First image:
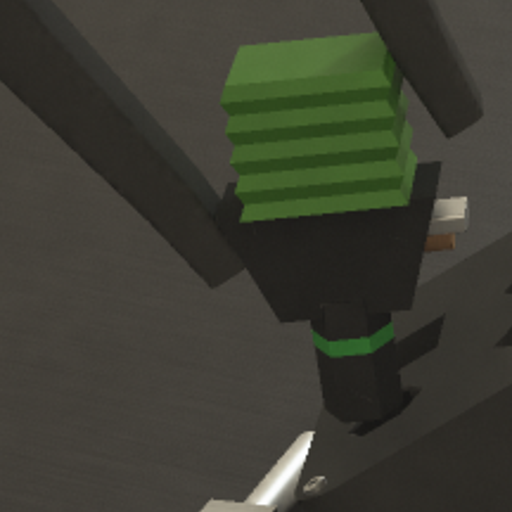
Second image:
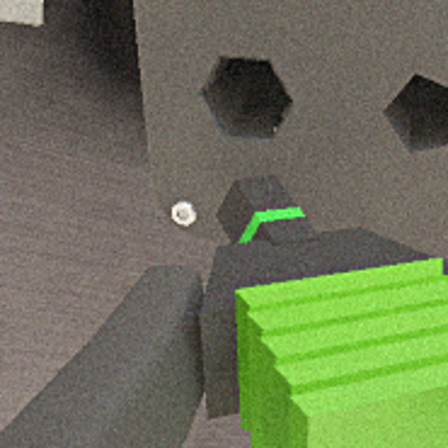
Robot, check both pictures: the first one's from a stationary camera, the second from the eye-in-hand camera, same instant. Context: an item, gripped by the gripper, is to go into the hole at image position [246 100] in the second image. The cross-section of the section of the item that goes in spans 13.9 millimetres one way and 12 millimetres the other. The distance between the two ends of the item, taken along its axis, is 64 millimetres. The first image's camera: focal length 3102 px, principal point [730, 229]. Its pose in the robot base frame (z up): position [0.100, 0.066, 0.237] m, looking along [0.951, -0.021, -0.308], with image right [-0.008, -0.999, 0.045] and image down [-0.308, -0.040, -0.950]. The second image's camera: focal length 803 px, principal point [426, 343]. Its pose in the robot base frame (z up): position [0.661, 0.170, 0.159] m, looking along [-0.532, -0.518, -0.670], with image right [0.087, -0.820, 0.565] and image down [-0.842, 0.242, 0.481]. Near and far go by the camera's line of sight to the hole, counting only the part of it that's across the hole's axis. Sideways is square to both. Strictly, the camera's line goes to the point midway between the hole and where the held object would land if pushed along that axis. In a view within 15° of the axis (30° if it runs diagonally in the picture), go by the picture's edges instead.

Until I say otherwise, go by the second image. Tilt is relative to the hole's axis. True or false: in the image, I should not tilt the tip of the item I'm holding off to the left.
True
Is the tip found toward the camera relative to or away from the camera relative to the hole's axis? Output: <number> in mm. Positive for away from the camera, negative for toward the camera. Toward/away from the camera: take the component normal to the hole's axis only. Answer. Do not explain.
+13
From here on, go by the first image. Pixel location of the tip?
[364, 407]
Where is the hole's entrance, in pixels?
[385, 410]
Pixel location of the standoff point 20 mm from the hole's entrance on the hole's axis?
[322, 321]
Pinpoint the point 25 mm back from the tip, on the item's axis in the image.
[343, 275]
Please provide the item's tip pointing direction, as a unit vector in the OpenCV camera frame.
[0.10, 0.92, 0.37]
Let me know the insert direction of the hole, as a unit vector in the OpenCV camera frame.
[0.53, 0.81, 0.27]
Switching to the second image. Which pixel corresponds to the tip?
[255, 208]
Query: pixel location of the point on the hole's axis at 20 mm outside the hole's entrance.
[221, 138]
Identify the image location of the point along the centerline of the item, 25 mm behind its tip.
[302, 283]
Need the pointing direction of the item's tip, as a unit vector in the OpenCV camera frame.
[-0.43, -0.57, 0.70]
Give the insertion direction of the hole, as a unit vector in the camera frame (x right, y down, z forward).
[0.00, -0.53, 0.85]
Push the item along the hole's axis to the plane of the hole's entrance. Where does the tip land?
[261, 193]
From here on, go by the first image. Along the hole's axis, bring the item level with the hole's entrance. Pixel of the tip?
[386, 438]
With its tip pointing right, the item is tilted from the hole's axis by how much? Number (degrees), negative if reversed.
-24
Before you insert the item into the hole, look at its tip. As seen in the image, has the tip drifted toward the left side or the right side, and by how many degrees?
The left side, 24 degrees
